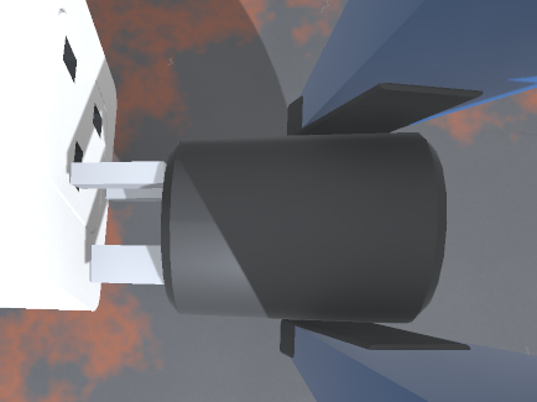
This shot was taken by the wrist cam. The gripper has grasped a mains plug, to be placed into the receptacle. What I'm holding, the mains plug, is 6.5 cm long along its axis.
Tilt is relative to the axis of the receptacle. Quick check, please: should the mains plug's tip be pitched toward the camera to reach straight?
Yes
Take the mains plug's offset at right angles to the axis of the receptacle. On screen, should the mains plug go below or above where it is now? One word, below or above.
above
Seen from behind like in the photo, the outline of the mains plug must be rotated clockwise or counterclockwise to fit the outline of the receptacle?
clockwise
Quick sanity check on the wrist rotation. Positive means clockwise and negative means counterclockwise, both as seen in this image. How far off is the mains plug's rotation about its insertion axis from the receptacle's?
-16°
